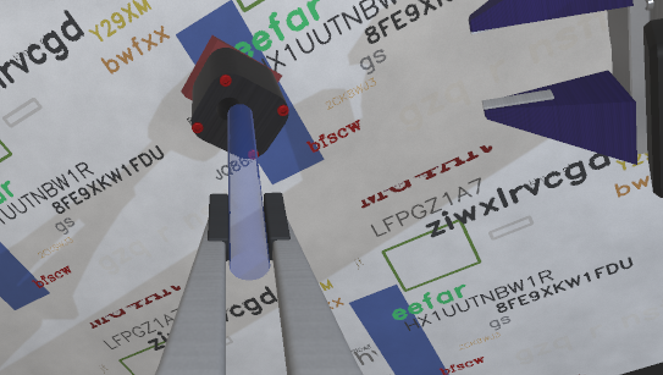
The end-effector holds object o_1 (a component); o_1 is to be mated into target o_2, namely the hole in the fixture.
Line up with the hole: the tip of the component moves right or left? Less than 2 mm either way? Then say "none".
Left

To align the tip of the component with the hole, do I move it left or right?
Left

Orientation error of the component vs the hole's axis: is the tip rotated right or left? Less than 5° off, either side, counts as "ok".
ok

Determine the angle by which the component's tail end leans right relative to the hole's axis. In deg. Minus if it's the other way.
-3

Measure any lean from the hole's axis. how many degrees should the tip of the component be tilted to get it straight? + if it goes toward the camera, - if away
-3°

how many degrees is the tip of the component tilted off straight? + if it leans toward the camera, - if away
+3°

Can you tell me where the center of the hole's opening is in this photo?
(229, 109)

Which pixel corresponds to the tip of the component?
(239, 114)

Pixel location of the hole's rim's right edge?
(241, 106)

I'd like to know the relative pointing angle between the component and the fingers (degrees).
0

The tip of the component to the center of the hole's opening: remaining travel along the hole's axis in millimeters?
7.7 mm

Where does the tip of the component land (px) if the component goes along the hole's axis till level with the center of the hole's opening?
(238, 108)

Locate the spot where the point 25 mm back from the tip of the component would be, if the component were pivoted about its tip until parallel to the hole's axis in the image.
(244, 138)

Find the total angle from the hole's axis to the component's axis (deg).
5

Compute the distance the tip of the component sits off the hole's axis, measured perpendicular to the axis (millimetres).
4.8
